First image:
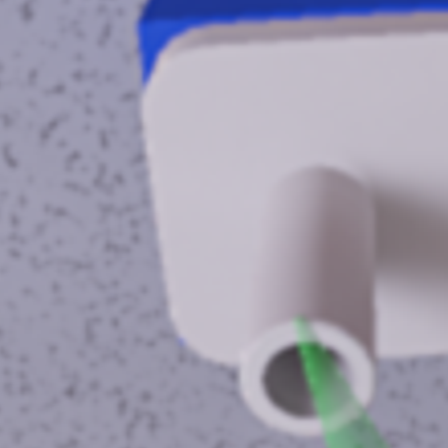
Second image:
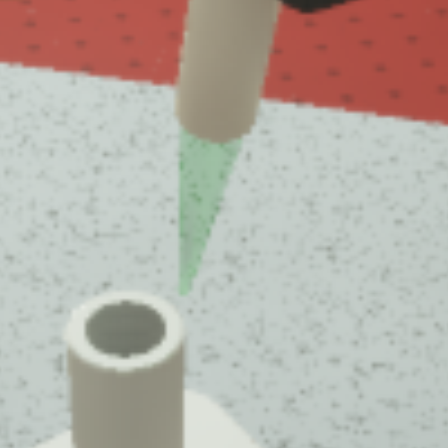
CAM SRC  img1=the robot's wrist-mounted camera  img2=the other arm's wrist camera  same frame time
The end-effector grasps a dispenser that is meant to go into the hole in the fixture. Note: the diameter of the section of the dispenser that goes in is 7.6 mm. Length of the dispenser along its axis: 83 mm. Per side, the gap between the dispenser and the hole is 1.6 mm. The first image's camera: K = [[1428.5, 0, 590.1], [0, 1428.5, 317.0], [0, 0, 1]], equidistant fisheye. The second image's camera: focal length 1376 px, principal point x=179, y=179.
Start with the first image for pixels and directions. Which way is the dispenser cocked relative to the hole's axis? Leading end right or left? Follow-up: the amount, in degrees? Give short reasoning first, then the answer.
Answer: Leading end at x=300, y=320
20 mm back along its center line: x=349, y=431
If it were straight, that would be at x=293, y=426
The difference has a component of 56.5 px right
At about 10.07 px/mm, that's 56.5 / 10.07 = 5.6 mm
Its back end leans asin(5.6 / 20) = 16° that way, so its leading end points left
=> left, 16°

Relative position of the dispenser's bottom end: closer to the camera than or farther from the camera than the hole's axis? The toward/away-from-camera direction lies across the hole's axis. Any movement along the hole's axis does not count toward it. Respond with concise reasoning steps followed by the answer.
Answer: The first image: leading end at x=300, y=320, hole at x=308, y=381
The second image: leading end at x=183, y=290, hole at x=125, y=328
Let g be the gap along the axis, d the offset away from the first image's camera, and s the offset to the right in the first image
s ≈ -1.3 mm
In the first image it looks -6.6 mm out along the axis: 0.56 g + 0.83 d + 0.01 s = -6.6
In the second image it looks 4.8 mm out along the axis: 0.73 g - 0.28 d - 0.62 s = 4.8
Solving: g = 1.9 mm, d = -9.2 mm
=> closer

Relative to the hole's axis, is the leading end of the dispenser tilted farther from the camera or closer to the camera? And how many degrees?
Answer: closer, 2°
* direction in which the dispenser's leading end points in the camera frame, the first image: [-0.40, -0.55, 0.73]
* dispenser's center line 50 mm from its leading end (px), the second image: x=229, y=33
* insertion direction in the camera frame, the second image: [0.00, 0.80, 0.60]
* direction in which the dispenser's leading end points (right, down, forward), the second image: [-0.09, 0.61, 0.79]
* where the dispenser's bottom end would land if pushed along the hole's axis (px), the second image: x=183, y=301
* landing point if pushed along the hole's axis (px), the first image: x=301, y=311
